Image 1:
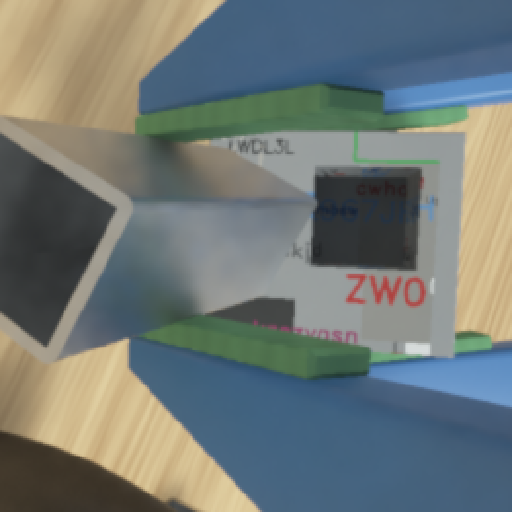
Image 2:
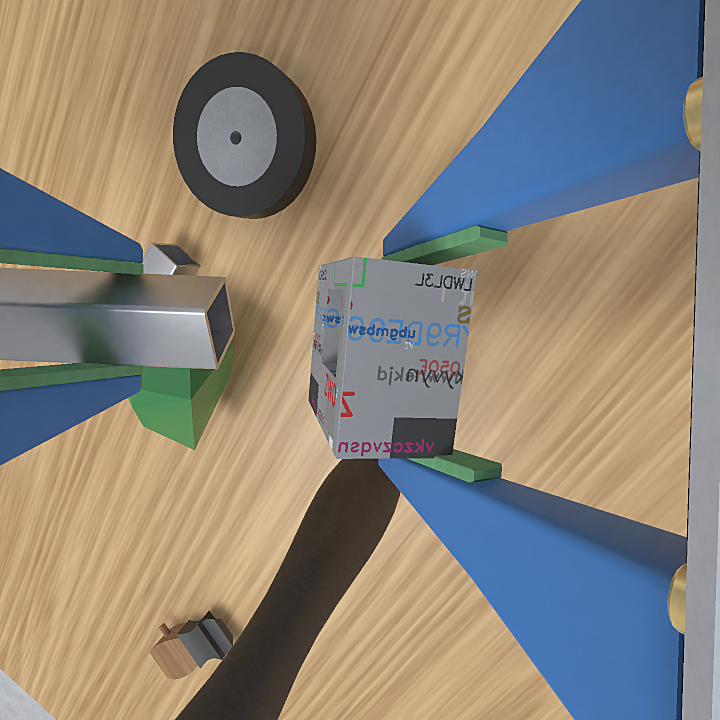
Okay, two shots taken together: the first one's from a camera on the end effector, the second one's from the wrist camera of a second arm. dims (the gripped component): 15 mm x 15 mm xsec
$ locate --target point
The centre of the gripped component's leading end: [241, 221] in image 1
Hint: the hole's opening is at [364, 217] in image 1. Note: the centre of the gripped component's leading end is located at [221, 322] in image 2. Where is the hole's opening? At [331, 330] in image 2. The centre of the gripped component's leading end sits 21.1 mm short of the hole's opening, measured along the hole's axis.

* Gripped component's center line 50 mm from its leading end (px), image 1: [33, 236]
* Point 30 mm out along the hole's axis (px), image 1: [380, 211]
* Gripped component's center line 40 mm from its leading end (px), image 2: [36, 314]
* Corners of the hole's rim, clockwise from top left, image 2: [328, 288], [343, 290], [335, 378], [322, 362]
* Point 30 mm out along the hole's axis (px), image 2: [160, 317]
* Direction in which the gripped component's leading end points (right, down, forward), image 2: [1.00, 0.04, 0.00]
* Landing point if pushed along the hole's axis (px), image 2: [318, 329]
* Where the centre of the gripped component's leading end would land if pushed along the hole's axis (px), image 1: [251, 224]
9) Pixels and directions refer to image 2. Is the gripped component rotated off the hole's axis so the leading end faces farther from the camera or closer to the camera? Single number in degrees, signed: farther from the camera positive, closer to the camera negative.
-15
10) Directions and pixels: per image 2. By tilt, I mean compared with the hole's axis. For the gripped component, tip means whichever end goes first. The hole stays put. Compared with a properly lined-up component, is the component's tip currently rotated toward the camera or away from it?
The tip is rotated 15° toward the camera.
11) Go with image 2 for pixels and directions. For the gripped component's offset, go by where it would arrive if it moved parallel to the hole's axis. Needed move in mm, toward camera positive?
16.7 mm
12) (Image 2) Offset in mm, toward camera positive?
-16.7 mm
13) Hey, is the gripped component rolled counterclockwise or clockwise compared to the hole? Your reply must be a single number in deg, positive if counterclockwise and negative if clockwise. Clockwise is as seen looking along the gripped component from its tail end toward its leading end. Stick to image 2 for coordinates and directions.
-28
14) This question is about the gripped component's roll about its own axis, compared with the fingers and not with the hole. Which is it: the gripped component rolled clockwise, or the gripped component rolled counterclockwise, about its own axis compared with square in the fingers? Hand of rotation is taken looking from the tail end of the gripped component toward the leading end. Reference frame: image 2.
Clockwise
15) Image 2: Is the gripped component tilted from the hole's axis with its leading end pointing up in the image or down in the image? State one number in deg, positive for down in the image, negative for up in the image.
-2
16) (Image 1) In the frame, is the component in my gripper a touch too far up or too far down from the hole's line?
down
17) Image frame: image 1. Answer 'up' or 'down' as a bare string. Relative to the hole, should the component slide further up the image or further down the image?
up
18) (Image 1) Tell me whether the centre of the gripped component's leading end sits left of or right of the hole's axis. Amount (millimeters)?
Left, 16.7 mm
